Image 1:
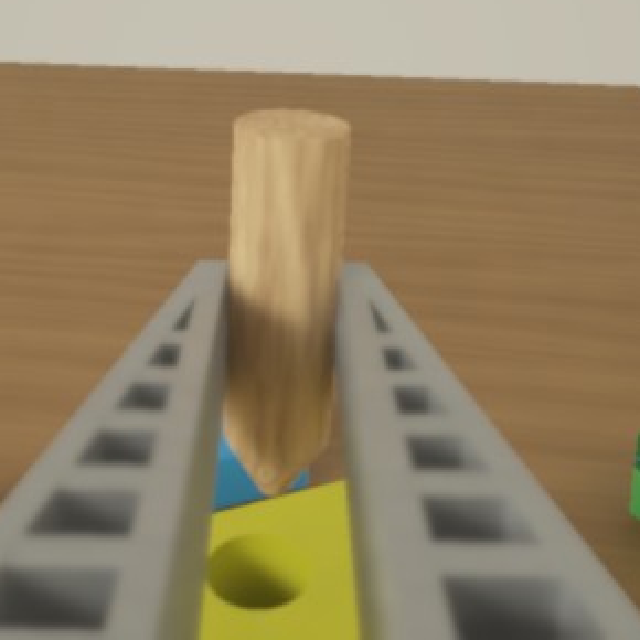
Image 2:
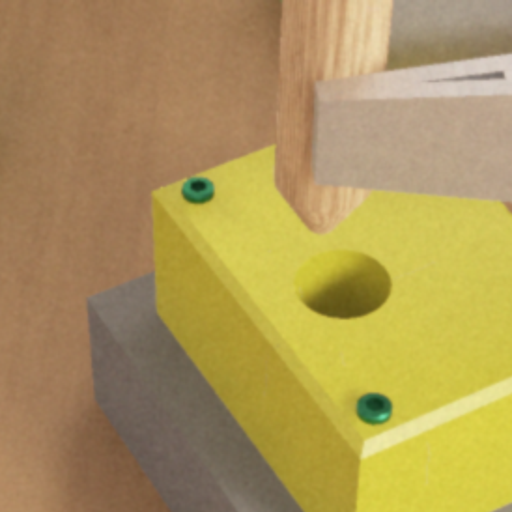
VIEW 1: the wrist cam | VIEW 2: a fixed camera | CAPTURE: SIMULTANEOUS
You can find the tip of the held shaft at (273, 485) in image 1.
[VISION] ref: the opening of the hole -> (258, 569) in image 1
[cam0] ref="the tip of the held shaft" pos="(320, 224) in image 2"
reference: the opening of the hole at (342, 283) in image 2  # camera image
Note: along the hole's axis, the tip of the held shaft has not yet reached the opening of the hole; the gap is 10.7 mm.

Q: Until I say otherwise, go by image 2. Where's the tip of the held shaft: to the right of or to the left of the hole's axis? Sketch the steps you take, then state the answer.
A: Tip at (320, 224), hole at (342, 283)
Gap along the axis ≈ 10.7 mm
Pushed straight in, it lands at (317, 276)
Its miss has a component of 25.5 px to the left
Scale that way ≈ 6.66 px/mm
Offset = 25.5 / 6.66 = 3.8 mm
Answer: Left
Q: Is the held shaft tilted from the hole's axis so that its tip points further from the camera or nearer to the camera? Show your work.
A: Tip at (320, 224)
30 mm back along its center line: (333, 57)
If it were straight, that would be at (328, 62)
The difference has a component of 6.2 px further from the camera
At about 4.73 px/mm, that's 6.2 / 4.73 = 1.3 mm
Its upper end leans asin(1.3 / 30) = 2° that way, so its tip points nearer to the camera
Answer: Nearer
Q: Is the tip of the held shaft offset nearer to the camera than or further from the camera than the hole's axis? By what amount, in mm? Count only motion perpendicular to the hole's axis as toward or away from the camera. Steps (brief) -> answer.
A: Image 2: tip at (320, 224), hole at (342, 283)
Image 1: tip at (273, 485), hole at (258, 569)
Let g be the gap along the axis, d the offset away from image 2's camera, and s the offset to the right in image 2
s ≈ -3.8 mm
In image 2 it looks 8.4 mm out along the axis: 0.7 g + 0.71 d + 0.01 s = 8.4
In image 1 it looks 2.1 mm across the axis (right is positive): 0.98 d - 0.2 s = 2.1
Solving: g = 10.7 mm, d = 1.4 mm
Answer: Further, 1.4 mm
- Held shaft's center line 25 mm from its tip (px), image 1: (282, 322)
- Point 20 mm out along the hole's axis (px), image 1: (258, 440)
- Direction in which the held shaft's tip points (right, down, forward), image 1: [-0.04, 0.97, 0.26]
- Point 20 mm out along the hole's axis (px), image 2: (349, 185)
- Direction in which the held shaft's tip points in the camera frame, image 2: [0.02, 0.67, 0.74]
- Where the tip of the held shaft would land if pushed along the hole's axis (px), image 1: (273, 552)
